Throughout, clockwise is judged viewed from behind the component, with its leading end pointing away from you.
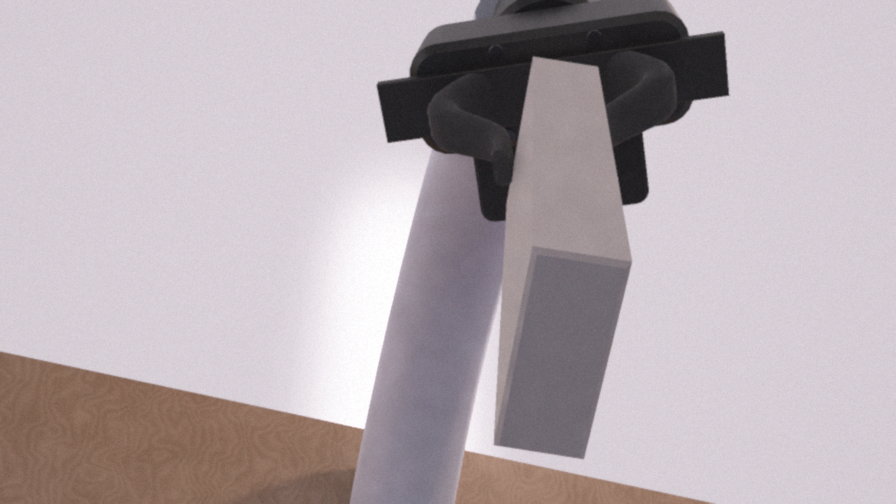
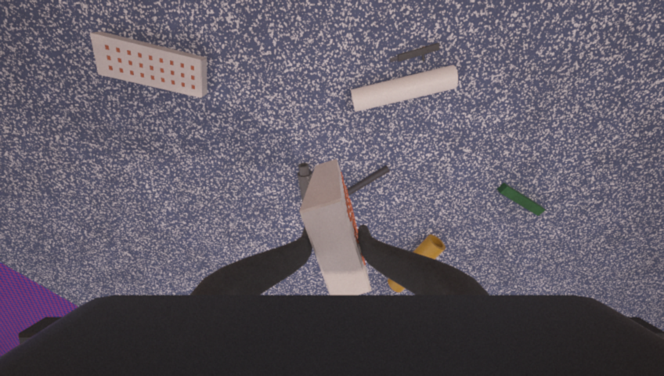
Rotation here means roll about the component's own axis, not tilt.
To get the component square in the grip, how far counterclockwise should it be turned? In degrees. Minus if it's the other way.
-18

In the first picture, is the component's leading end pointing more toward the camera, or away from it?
Toward

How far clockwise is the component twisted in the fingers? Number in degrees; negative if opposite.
-18
